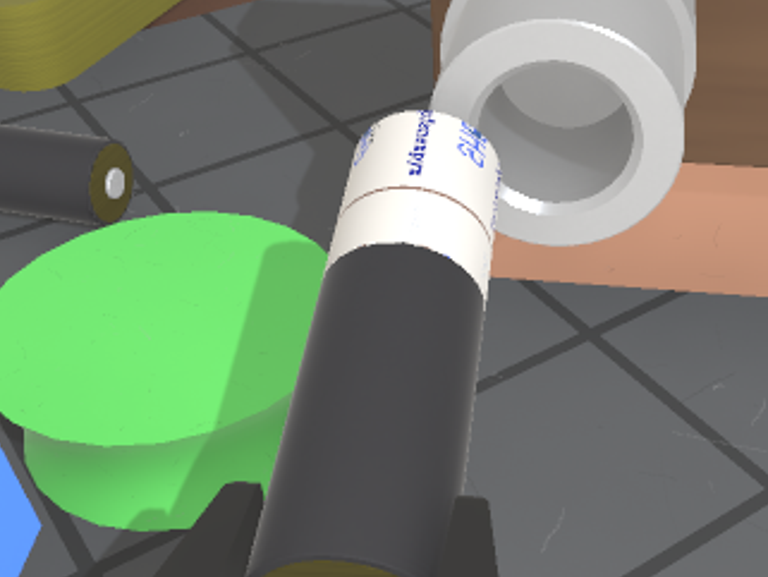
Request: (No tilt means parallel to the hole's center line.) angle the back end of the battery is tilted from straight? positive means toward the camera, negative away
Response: -7°

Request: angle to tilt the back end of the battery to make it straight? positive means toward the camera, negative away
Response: +7°

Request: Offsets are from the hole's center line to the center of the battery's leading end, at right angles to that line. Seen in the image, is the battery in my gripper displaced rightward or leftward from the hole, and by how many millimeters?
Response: Leftward, 16.5 mm

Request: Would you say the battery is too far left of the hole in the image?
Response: Yes

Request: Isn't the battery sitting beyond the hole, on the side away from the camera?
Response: Yes

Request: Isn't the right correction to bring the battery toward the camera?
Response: Yes

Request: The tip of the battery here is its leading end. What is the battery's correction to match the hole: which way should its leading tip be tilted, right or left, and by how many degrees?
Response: Right, 4 degrees

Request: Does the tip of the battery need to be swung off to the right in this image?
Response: Yes.
